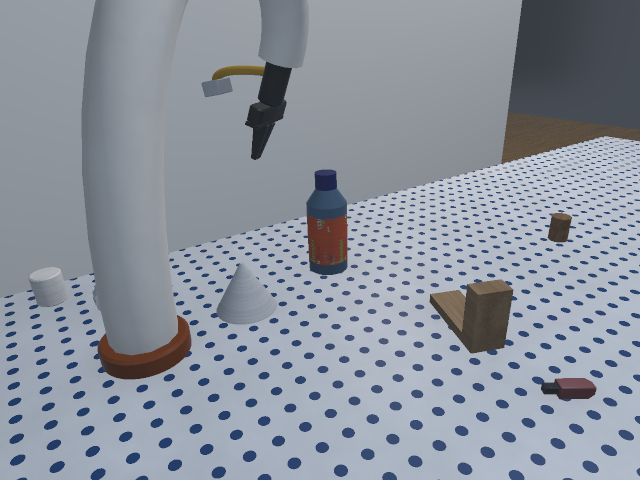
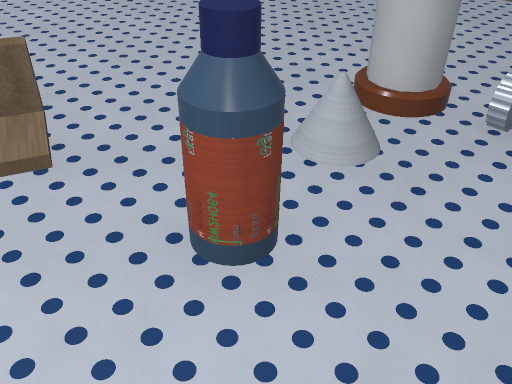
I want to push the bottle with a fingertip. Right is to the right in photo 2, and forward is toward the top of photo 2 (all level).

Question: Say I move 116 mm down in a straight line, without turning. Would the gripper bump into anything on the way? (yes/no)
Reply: yes
